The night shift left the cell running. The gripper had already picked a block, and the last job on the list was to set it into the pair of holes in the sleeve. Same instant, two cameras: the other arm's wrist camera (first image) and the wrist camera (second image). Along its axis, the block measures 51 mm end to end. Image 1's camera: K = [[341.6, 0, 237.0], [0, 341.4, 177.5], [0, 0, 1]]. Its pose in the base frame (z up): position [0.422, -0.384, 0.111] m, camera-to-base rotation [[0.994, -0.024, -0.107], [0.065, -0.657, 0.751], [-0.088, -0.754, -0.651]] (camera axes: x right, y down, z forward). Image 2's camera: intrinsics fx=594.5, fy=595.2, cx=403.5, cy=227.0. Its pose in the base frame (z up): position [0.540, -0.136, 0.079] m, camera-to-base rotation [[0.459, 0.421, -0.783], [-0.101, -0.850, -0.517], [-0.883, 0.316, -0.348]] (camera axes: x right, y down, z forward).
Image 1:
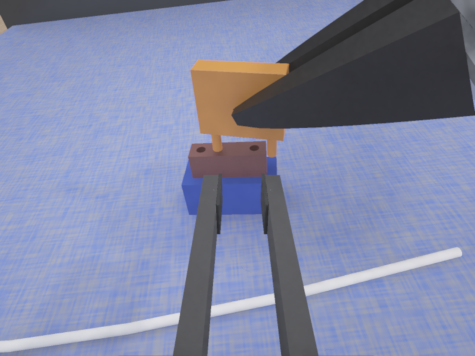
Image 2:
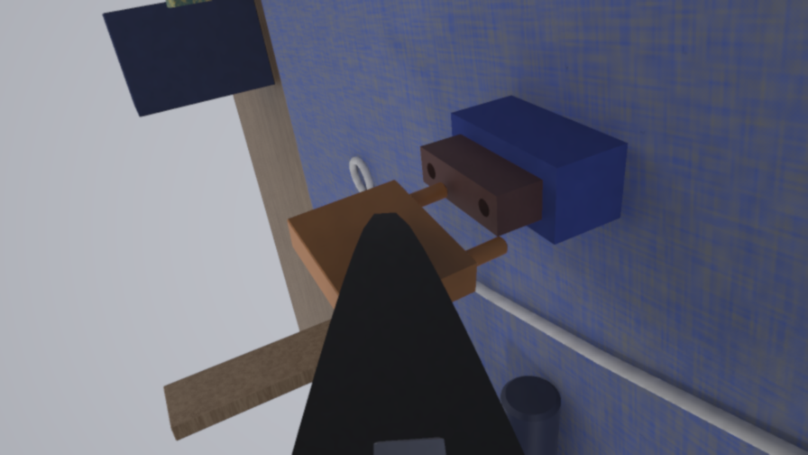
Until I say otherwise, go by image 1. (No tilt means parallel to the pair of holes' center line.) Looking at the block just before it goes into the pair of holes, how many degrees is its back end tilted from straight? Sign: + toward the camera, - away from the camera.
+2°

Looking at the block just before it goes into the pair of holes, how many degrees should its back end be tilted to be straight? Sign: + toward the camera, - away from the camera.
-2°

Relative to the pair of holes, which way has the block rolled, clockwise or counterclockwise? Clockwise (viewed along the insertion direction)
Clockwise

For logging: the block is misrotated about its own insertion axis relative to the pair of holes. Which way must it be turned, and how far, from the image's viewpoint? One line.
counterclockwise 10 degrees

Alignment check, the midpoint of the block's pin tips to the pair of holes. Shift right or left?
Left

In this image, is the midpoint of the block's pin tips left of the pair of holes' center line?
No

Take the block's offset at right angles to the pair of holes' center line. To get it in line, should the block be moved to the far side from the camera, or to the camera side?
To the far side from the camera, 6.2 mm.

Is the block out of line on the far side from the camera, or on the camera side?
On the camera side, 6.2 mm.

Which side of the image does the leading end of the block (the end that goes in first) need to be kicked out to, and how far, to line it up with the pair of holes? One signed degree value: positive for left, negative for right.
-2°

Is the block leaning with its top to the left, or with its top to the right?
Top to the right
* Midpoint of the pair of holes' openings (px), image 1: (227, 148)
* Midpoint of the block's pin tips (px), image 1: (244, 152)
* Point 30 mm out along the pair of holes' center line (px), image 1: (221, 102)
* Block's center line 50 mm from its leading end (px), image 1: (239, 67)
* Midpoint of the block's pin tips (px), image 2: (472, 215)
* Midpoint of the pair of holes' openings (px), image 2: (455, 188)
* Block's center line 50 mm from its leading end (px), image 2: (322, 277)
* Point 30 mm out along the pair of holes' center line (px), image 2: (369, 217)
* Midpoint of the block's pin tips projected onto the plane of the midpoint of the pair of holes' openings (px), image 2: (474, 214)
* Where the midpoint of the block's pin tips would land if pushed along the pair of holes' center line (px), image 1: (244, 153)
